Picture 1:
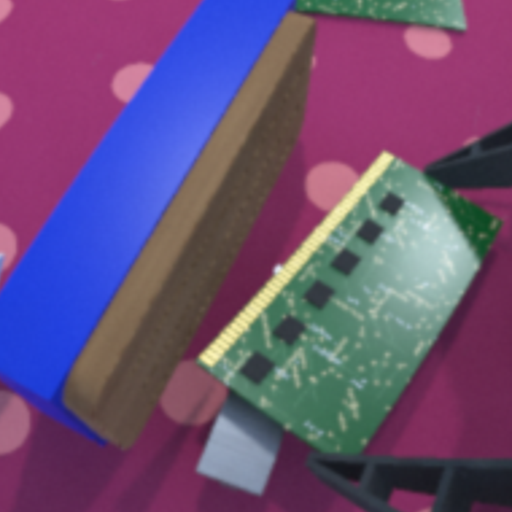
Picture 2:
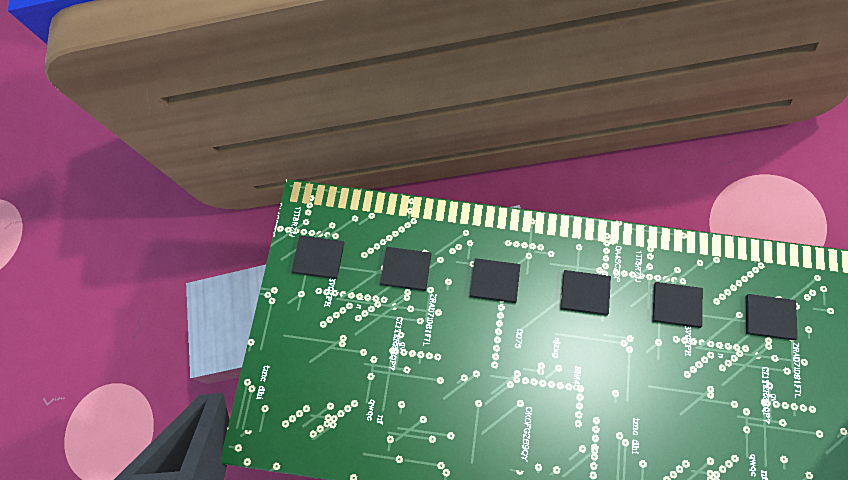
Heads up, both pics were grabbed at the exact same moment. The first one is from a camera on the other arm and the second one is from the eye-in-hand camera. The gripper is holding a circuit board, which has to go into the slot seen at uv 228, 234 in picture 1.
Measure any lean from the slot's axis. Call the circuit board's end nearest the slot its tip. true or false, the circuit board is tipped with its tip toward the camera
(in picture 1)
false

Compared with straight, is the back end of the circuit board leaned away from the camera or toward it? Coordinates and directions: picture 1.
Toward the camera

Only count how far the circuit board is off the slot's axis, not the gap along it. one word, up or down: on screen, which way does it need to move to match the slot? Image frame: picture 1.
down

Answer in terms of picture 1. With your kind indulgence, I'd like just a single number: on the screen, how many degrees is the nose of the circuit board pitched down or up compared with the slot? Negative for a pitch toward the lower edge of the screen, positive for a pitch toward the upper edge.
+9.1°

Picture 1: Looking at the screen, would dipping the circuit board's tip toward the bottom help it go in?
Yes

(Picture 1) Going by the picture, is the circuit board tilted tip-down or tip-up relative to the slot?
tip-up

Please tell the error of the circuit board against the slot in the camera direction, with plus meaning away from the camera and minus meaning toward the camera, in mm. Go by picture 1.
+13 mm
